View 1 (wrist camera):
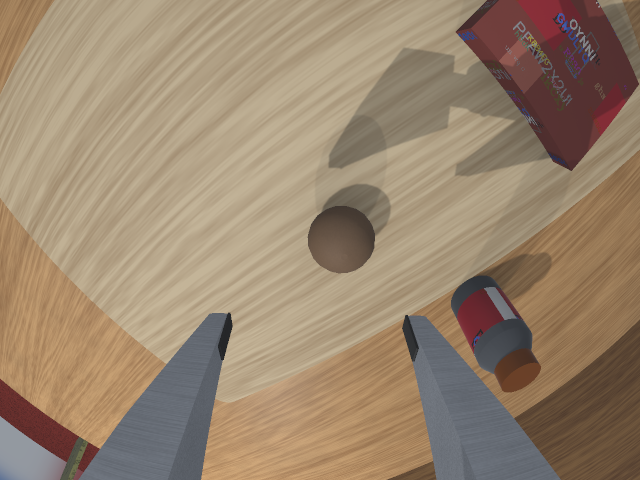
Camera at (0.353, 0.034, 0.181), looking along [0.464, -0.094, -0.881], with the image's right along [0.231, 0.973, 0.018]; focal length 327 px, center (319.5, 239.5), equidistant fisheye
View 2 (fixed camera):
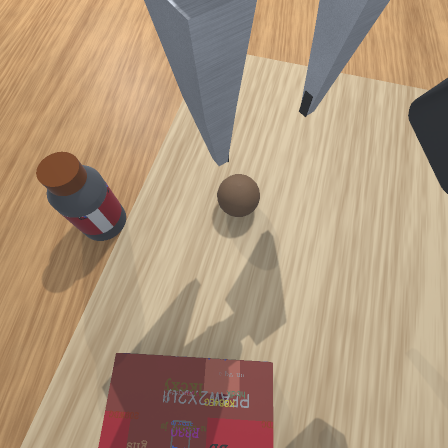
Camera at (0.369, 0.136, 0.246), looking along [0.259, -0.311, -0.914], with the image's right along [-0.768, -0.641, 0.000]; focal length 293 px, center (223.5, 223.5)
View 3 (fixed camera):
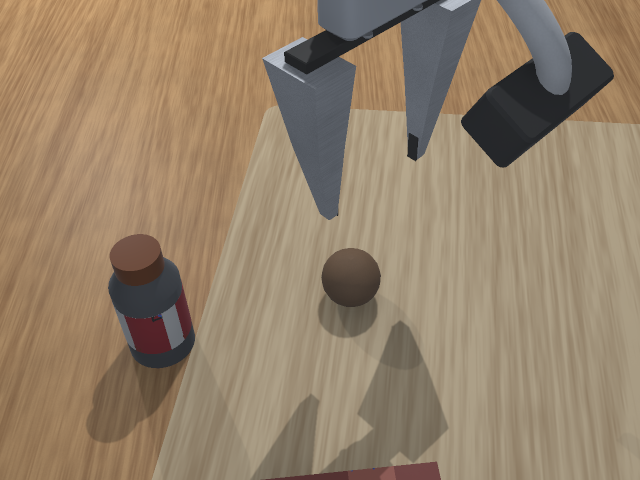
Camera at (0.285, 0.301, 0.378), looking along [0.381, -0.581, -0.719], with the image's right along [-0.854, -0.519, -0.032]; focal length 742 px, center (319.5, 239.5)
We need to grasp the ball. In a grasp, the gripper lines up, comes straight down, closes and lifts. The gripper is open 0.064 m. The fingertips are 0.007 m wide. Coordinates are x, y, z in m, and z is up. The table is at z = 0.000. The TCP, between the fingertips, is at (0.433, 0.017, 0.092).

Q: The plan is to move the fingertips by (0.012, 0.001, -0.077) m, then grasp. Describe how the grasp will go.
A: It's held firmly, and lifts cleanly.

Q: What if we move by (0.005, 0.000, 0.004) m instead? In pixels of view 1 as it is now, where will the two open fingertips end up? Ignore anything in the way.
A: (234, 334) and (406, 336)

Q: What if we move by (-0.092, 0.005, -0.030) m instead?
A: (182, 61) and (360, 58)

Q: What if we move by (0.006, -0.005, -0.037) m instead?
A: (241, 277) and (376, 279)

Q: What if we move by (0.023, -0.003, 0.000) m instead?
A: (246, 359) and (399, 360)

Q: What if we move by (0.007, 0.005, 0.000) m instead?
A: (251, 329) and (418, 330)

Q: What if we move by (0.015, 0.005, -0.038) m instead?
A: (267, 288) and (398, 289)

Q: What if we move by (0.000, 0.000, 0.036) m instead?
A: (209, 400) and (427, 400)

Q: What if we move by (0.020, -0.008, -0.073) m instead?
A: (256, 262) and (365, 264)
